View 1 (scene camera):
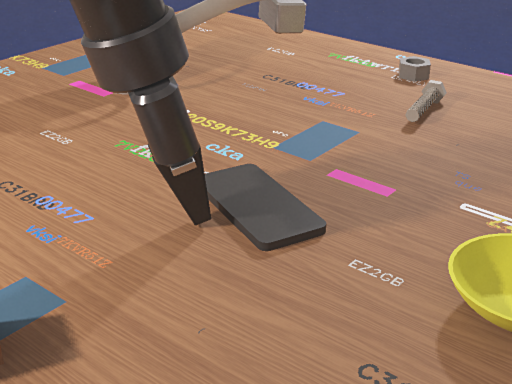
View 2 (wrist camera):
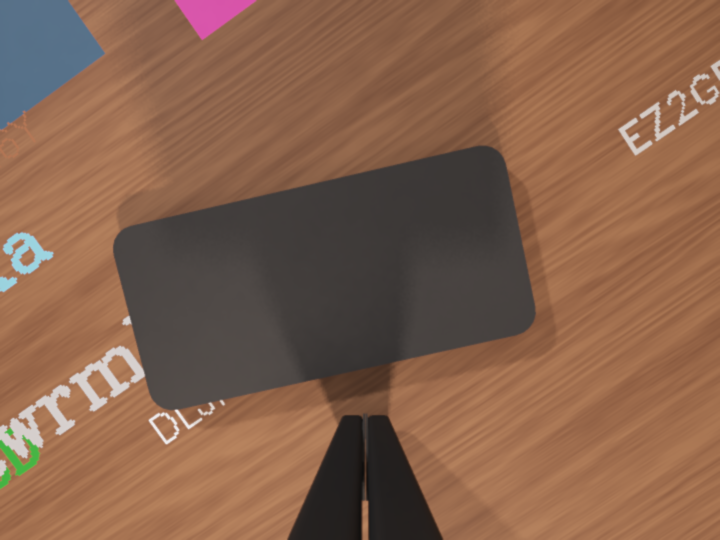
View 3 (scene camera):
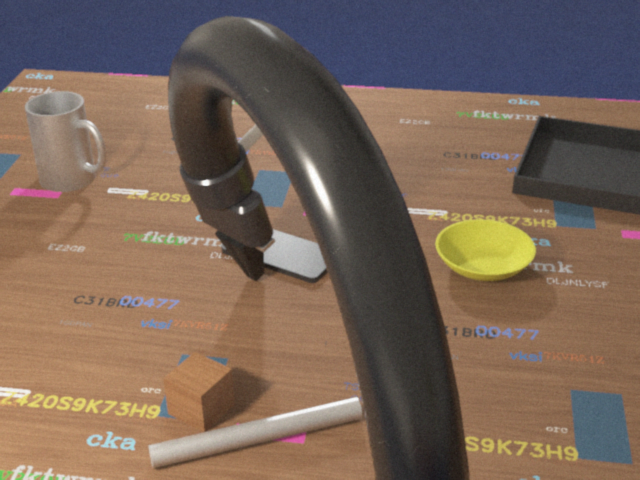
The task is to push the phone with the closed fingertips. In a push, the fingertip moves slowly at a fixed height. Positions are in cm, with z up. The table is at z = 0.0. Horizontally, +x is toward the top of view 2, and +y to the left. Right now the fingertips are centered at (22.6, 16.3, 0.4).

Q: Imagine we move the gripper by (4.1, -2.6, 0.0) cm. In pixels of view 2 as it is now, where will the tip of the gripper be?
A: (440, 316)

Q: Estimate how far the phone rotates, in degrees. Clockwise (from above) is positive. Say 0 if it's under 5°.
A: -15

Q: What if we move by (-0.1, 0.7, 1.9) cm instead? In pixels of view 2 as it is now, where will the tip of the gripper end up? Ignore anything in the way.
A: (341, 459)

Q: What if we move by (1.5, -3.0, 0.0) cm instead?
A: (450, 389)
